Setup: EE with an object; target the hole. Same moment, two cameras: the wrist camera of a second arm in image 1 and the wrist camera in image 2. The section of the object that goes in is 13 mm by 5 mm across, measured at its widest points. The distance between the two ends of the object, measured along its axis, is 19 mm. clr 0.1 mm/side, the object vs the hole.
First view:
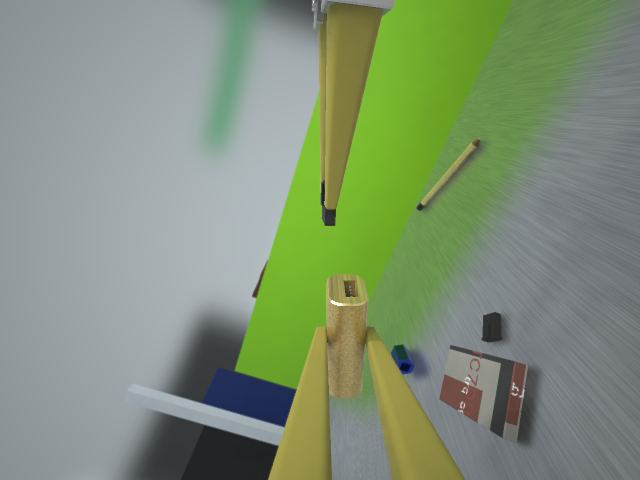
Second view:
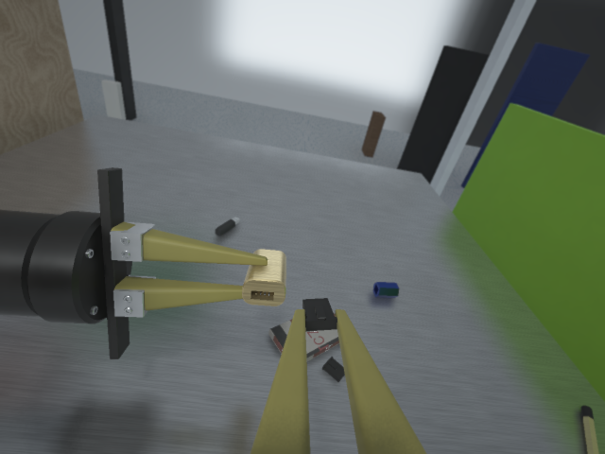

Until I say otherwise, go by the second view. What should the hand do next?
Tilt the object's rear end 4° left and 2° to the near side, pivoting on its leading end. Roll it 6° clockwise, as seen from its rear end. Shift the object 29 mm left and 7 mm to the far side. Then slide it straight in.
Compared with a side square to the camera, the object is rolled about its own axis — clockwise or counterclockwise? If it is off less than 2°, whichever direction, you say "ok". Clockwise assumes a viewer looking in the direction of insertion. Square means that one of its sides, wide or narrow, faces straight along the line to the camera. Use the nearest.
Clockwise
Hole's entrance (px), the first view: (350, 288)
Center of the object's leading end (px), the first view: (328, 222)
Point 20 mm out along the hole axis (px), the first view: (352, 246)
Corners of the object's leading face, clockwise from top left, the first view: (321, 218), (331, 218), (335, 226), (324, 226)
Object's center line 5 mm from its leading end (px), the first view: (328, 212)
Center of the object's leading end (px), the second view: (315, 302)
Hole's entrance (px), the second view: (262, 295)
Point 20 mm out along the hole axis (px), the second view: (259, 314)
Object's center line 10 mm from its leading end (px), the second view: (318, 313)
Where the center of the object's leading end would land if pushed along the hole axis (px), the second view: (311, 285)
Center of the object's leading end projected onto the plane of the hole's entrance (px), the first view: (327, 259)
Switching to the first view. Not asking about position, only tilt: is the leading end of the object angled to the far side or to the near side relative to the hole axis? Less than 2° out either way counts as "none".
Near side
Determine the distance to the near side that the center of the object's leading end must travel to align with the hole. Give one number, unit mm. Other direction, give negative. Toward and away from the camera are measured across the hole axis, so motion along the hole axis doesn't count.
27
